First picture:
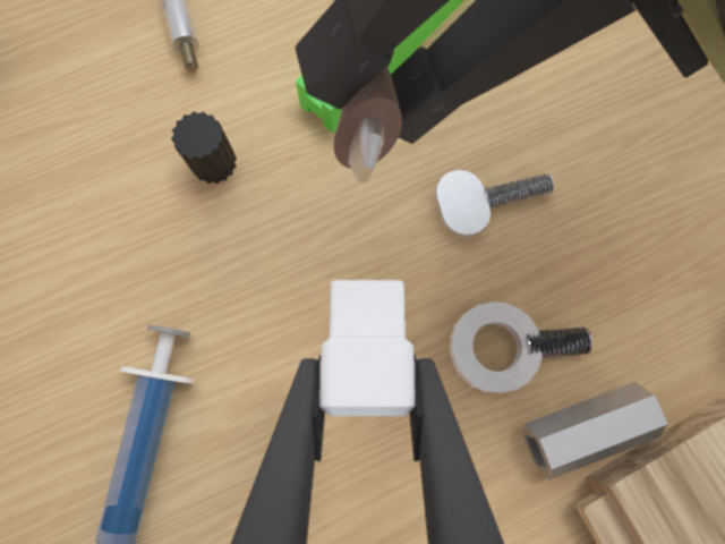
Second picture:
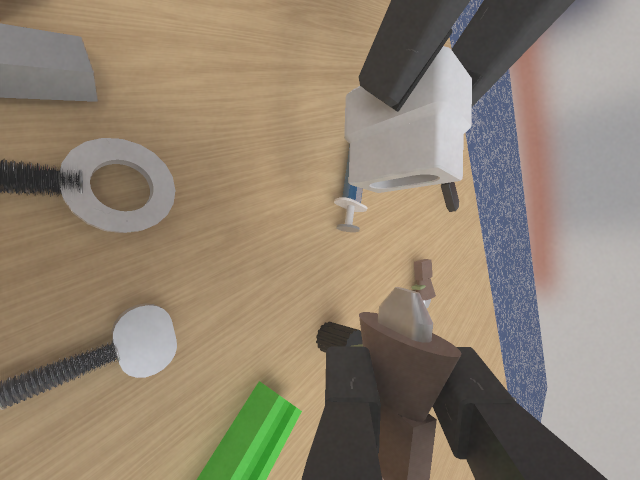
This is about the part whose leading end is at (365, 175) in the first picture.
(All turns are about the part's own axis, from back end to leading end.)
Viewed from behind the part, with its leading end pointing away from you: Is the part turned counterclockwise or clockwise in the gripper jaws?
clockwise
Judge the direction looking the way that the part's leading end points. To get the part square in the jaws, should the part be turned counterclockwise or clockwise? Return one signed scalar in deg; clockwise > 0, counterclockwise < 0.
-31
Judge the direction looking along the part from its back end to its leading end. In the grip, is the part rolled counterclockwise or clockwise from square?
clockwise
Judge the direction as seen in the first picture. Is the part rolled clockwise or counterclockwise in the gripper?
counterclockwise
